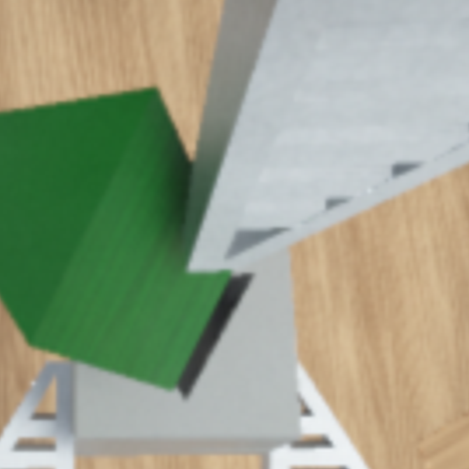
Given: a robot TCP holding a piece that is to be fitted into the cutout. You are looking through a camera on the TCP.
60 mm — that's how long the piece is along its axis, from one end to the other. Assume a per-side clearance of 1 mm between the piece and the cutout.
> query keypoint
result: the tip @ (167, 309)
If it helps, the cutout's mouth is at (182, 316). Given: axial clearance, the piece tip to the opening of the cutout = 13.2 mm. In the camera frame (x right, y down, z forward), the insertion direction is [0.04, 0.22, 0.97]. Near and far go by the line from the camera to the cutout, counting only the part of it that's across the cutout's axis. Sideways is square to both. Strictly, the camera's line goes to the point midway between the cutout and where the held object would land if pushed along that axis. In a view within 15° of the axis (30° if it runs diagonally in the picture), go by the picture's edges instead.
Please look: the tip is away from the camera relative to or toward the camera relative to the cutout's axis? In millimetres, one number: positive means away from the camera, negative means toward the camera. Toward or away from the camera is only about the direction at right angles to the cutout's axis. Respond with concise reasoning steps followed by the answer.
Tip at (167, 309), cutout at (182, 316)
Gap along the axis ≈ 13.2 mm
Pushed straight in, it lands at (158, 332)
Its miss has a component of 24.2 px toward the camera
Scale that way ≈ 6.48 px/mm
Offset = 24.2 / 6.48 = 3.7 mm
Answer: -3.7
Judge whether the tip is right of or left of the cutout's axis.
left
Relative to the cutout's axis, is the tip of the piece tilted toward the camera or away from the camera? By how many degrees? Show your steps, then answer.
Tip at (167, 309)
50 mm back along its center line: (64, 221)
If it were straight, that would be at (231, 143)
The difference has a component of 123.0 px toward the camera
At about 12.01 px/mm, that's 123.0 / 12.01 = 10.2 mm
Its rear end leans asin(10.2 / 50) = 12° that way, so its tip points away from the camera
Answer: 12 deg away
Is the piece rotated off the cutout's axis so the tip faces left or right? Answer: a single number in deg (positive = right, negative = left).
11
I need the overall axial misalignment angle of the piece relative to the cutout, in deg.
16
